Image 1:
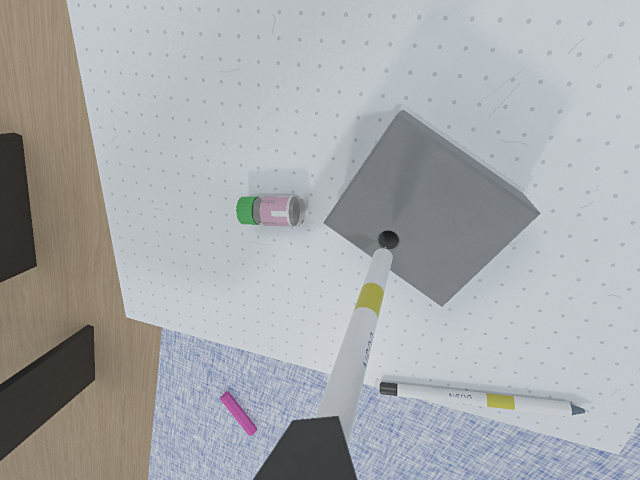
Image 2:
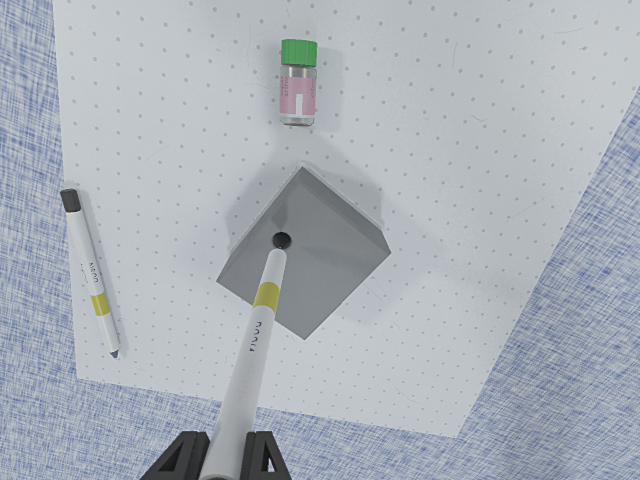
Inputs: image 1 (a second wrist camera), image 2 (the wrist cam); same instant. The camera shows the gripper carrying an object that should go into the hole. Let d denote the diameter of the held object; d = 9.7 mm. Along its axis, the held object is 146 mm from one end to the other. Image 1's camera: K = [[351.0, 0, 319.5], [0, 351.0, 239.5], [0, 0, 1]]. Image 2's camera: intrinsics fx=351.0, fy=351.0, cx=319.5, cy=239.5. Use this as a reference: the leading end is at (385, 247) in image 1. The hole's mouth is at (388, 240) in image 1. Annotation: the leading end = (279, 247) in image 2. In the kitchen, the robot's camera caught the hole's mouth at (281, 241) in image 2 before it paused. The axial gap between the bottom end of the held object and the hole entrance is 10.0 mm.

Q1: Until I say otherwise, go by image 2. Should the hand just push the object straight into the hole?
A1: Yes. It's lined up and straight, so slide it straight in.
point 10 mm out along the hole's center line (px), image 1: (386, 247)
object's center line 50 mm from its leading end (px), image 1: (371, 296)
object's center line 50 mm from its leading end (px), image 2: (268, 294)
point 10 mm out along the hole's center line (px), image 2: (279, 248)
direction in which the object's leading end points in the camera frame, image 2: [0.00, -0.39, 0.92]
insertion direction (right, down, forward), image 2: [0.00, -0.39, 0.92]
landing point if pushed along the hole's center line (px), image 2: (281, 241)
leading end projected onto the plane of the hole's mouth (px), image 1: (387, 240)
